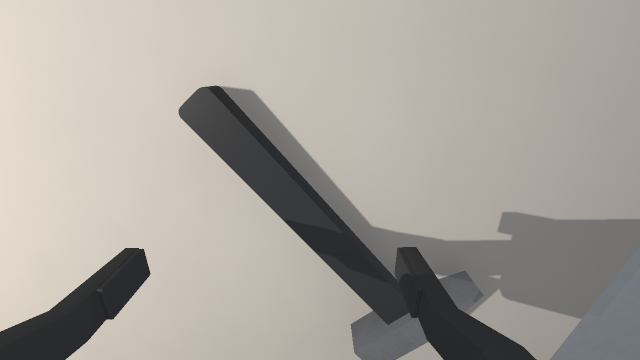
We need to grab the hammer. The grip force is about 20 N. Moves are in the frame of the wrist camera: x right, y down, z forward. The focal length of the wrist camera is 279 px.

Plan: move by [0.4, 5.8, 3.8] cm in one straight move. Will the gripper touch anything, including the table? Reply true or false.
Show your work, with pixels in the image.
Path of the gripper's tip: [272, 260] to [292, 353]
Height above the table: 5.8 cm to 4.4 cm
Nothing is in the way.
Answer: false

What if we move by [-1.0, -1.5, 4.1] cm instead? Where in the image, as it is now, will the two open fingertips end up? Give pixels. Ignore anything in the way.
[178, 209] and [355, 208]

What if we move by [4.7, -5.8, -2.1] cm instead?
[265, 84] and [574, 83]
